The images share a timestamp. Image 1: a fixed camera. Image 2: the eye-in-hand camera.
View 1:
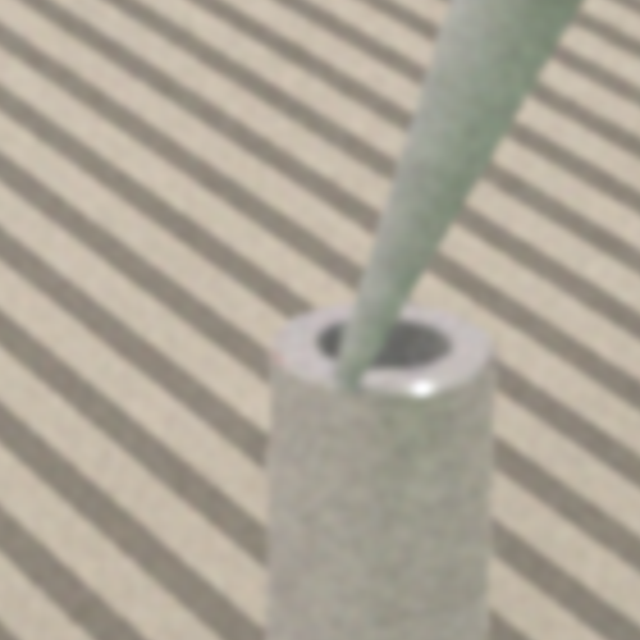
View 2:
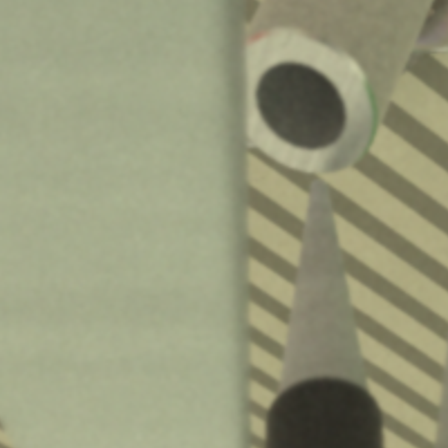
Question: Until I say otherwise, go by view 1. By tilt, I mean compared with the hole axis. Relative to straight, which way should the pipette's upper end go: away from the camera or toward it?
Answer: Its upper end should go away from the camera.

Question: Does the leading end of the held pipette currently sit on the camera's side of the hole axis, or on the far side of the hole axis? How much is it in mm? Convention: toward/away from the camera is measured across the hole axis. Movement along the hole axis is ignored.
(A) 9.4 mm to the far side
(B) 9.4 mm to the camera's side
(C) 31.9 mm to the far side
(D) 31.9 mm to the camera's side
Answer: B

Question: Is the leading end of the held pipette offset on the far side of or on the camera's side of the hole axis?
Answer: camera's side
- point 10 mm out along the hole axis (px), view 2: (271, 171)

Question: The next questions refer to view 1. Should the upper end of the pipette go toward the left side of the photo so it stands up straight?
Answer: Yes
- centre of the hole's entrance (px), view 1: (383, 343)
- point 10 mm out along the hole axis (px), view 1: (386, 222)
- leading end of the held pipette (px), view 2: (319, 186)
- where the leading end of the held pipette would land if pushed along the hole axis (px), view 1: (342, 391)
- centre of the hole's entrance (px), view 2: (300, 107)
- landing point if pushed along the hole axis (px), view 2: (320, 183)
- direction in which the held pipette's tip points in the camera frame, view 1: [-0.37, 0.89, 0.28]
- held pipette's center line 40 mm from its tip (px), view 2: (324, 428)
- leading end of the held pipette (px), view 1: (342, 384)

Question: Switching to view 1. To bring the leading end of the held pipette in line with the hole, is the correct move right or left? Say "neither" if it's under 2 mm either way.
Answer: right

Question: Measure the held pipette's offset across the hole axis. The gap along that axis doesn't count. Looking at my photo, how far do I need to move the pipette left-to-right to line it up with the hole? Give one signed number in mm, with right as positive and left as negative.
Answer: +3.0 mm

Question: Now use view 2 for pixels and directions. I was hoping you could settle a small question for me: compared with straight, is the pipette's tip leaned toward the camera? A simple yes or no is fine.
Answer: No

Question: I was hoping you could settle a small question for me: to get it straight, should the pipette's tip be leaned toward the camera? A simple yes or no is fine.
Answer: Yes
